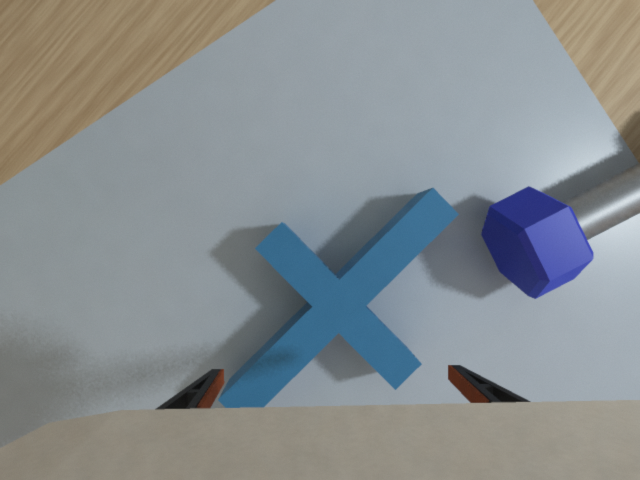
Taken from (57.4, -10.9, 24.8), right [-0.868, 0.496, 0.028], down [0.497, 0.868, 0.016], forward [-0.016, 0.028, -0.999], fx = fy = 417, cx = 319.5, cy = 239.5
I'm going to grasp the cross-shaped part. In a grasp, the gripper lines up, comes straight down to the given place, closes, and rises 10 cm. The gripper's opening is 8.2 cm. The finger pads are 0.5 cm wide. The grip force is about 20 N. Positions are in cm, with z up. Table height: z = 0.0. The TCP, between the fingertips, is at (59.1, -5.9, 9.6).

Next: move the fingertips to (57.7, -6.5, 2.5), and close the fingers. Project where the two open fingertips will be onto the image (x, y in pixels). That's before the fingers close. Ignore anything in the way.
(266, 308) and (418, 306)

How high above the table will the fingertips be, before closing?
2.5 cm

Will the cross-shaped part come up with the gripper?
Yes

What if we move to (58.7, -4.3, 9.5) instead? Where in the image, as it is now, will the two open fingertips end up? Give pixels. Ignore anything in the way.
(254, 407) and (475, 402)

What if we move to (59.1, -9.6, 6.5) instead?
(195, 278) and (383, 276)

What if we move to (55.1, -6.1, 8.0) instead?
(314, 309) and (515, 306)

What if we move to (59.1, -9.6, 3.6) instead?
(211, 272) and (373, 271)

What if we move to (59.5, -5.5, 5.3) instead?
(238, 356) and (412, 353)

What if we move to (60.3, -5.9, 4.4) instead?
(224, 351) and (391, 349)

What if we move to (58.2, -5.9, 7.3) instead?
(253, 346) and (447, 343)

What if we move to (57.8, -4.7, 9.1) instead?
(272, 383) and (488, 379)
